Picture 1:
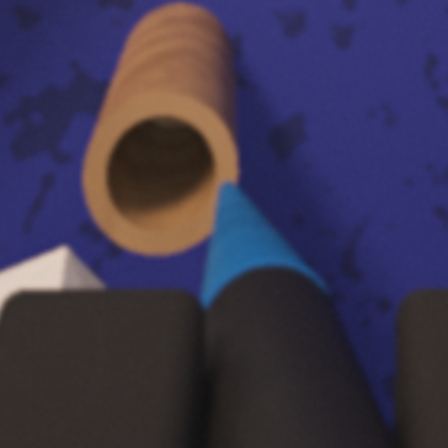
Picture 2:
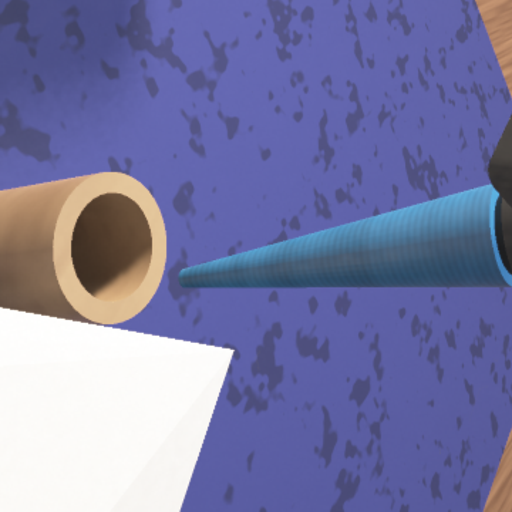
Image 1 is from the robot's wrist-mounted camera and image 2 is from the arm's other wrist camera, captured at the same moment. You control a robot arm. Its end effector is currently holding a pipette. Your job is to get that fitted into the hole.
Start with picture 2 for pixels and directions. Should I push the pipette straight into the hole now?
Not yet. Swing the pipette's tail end 5 degrees to the near side, pivoting on its tip. Shift the pipette 3.6 mm toward the top of the picture and 4.6 mm to the near side. Then push it straight in.
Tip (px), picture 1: (228, 191)
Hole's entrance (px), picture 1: (160, 172)
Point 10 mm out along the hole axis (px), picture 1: (154, 214)
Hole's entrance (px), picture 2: (113, 246)
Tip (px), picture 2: (184, 278)
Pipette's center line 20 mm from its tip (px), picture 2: (379, 251)
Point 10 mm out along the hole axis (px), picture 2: (200, 234)
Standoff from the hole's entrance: 3.8 mm
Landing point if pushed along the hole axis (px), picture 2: (152, 282)
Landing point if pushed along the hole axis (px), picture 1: (228, 177)
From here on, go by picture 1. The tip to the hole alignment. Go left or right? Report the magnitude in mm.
5.9 mm left
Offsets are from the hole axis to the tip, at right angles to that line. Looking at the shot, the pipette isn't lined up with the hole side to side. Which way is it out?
Right
